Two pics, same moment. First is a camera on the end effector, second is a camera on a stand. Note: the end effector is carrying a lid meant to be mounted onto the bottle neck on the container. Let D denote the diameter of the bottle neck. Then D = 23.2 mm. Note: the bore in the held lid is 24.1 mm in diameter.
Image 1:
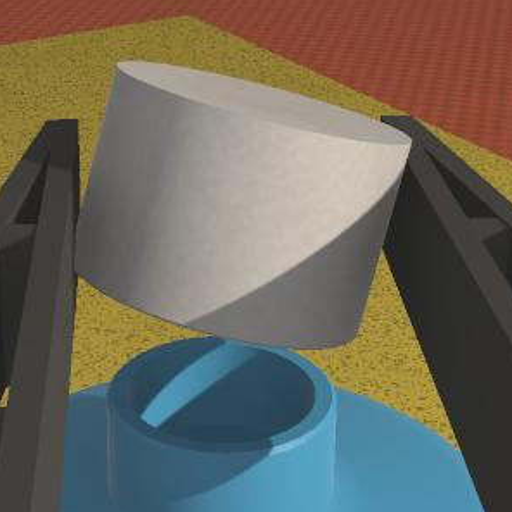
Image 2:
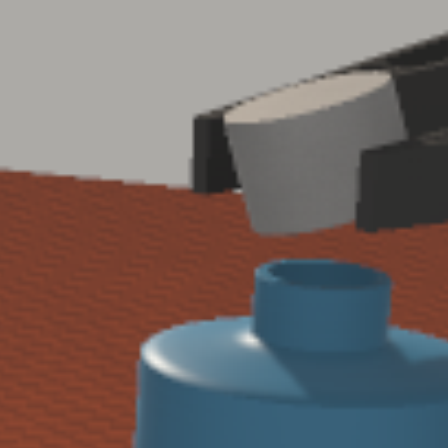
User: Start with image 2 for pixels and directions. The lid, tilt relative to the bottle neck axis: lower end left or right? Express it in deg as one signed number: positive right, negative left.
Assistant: 18
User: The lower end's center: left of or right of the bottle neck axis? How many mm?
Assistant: 1.2 mm right
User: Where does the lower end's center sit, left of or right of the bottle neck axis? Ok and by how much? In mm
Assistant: 1.2 mm right
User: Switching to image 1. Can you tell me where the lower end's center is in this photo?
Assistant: (212, 293)
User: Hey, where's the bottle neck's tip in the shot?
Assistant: (221, 390)
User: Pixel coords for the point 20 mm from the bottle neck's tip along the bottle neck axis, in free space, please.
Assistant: (223, 208)
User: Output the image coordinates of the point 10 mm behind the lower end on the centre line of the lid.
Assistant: (238, 196)
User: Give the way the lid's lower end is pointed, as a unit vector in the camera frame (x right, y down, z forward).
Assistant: [-0.24, 0.96, 0.13]
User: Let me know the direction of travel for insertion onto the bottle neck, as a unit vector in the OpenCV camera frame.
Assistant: [0.01, 0.94, 0.33]
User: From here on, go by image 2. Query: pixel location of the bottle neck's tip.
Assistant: (324, 274)
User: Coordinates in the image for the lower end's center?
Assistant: (336, 208)
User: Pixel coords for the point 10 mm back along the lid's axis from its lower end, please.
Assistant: (321, 152)
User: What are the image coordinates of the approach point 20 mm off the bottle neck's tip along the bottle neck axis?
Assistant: (332, 157)
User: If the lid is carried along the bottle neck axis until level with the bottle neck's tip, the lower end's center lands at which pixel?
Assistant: (331, 274)
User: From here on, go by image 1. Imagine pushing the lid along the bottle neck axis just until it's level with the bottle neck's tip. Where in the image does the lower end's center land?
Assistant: (212, 394)
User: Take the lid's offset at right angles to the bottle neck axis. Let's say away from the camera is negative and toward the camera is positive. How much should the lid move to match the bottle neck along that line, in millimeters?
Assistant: -0.8 mm
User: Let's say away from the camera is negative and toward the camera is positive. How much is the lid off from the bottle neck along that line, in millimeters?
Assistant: +0.8 mm
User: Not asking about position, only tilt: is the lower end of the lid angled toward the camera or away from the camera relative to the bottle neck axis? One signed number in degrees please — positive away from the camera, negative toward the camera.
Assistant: -12
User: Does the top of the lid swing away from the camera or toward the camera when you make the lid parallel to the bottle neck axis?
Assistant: toward
